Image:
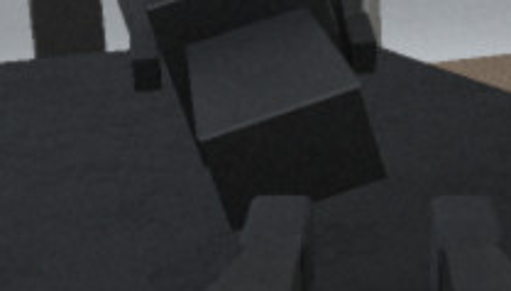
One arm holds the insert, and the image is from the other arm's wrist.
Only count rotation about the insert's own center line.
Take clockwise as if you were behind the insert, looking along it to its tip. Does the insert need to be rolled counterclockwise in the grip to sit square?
yes
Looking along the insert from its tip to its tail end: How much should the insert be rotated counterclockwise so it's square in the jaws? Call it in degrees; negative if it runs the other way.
-15
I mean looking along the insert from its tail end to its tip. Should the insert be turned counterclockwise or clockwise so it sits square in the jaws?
counterclockwise
